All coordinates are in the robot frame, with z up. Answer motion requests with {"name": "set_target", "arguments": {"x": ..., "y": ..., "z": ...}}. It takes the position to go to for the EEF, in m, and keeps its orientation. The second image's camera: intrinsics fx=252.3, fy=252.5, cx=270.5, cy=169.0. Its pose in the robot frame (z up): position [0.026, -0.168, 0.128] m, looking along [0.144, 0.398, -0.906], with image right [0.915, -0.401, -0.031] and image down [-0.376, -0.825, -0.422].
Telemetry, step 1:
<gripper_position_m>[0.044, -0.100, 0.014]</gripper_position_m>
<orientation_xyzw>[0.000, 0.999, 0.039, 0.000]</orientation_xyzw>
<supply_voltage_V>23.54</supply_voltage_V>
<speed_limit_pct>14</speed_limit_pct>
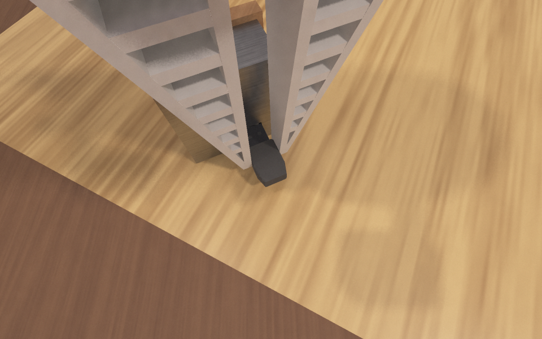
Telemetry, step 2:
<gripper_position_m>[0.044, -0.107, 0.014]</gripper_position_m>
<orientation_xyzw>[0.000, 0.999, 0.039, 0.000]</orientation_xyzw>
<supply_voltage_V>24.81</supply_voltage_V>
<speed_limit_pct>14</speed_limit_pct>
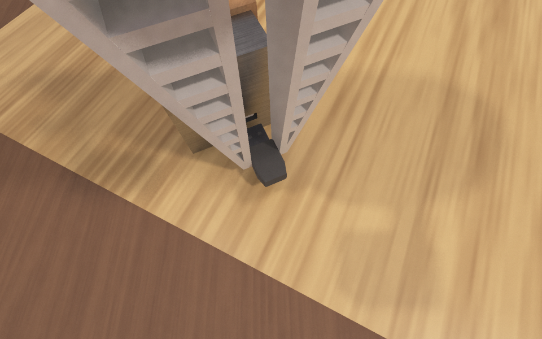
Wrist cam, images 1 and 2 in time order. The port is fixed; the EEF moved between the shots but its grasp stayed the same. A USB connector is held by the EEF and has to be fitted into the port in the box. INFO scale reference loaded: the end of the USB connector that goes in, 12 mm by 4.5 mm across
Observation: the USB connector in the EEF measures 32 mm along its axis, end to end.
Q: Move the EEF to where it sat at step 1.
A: {"name": "set_target", "arguments": {"x": 0.044, "y": -0.100, "z": 0.014}}
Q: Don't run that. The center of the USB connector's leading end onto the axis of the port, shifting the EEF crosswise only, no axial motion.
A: {"name": "set_target", "arguments": {"x": 0.044, "y": -0.107, "z": 0.014}}
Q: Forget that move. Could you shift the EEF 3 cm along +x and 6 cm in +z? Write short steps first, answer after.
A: Now at [0.044, -0.107, 0.014]
Move by [0.030, 0.000, 0.060]
x: 0.044 + 0.030 = 0.074
y: -0.107 + 0.000 = -0.107
z: 0.014 + 0.060 = 0.074
Final answer: {"name": "set_target", "arguments": {"x": 0.074, "y": -0.107, "z": 0.074}}
